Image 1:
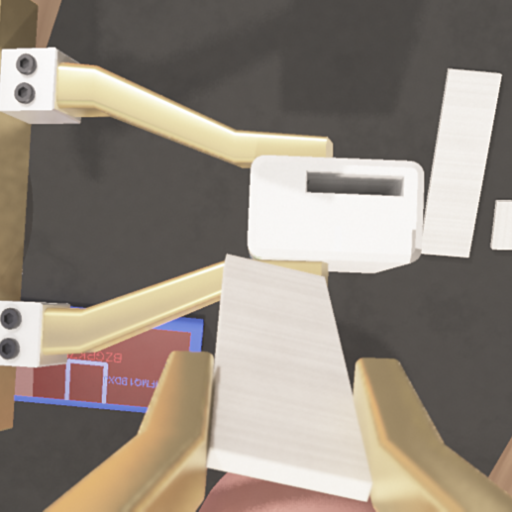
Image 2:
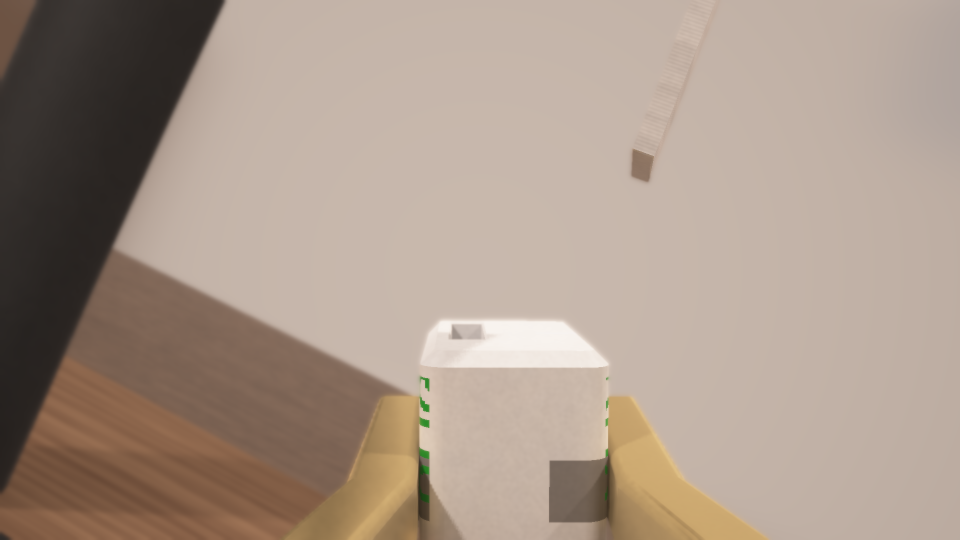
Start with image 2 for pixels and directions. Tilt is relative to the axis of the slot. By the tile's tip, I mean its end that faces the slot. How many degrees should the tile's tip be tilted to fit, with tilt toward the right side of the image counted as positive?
21.0°
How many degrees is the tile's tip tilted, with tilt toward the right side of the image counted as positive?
-21.0°
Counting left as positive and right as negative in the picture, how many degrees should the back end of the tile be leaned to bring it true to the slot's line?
21.0°
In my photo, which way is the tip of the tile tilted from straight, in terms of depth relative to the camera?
Toward the camera
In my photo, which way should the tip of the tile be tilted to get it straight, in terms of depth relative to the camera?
Away from the camera
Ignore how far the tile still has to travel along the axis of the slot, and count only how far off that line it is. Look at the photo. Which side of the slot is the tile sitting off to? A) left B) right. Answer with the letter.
B
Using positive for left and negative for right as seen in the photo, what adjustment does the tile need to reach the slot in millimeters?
+24.6 mm
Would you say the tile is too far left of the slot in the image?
No
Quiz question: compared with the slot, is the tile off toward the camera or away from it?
Toward it
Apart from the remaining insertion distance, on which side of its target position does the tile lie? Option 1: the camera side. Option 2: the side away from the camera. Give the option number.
1
